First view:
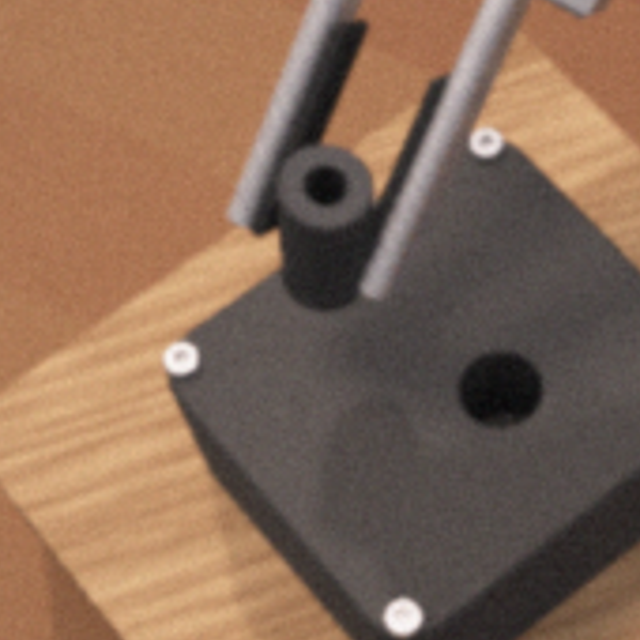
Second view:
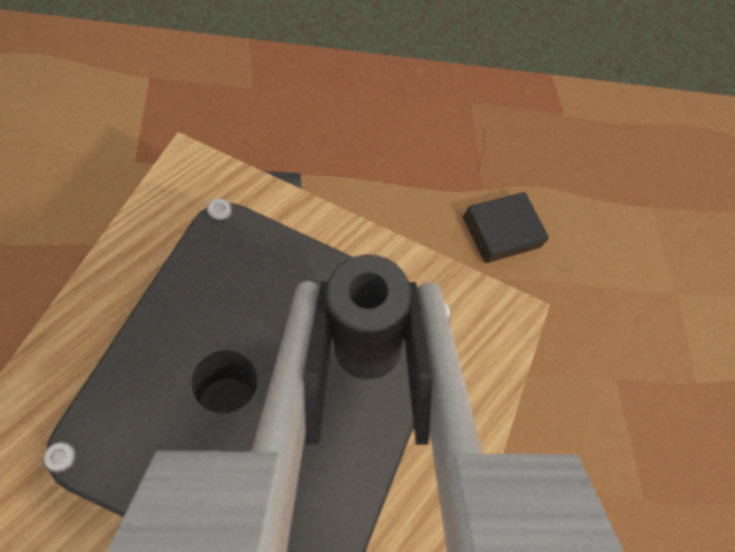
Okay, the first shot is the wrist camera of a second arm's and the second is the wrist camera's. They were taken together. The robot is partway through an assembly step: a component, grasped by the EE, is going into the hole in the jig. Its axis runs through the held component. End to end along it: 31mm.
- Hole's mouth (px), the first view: [500, 389]
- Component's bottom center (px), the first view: [324, 271]
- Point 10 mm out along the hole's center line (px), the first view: [498, 364]
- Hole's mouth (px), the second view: [224, 381]
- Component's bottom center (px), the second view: [368, 346]
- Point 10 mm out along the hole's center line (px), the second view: [223, 370]
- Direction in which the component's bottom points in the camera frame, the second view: [-0.01, 0.42, 0.91]
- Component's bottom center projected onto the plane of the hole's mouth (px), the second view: [353, 374]
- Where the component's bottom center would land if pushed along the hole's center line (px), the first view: [340, 334]
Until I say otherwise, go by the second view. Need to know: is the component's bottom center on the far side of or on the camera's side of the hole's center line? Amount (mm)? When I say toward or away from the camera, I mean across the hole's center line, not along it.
Far side, 8.5 mm
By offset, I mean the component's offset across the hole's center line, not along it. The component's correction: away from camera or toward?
Toward the camera.
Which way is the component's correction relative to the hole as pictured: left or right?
Left
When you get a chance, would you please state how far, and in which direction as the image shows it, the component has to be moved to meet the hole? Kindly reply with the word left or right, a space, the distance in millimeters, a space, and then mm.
left 31.8 mm
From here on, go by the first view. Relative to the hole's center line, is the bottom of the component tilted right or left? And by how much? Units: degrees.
Left, 7.4°
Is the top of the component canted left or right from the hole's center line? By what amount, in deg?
Right, 7.4°
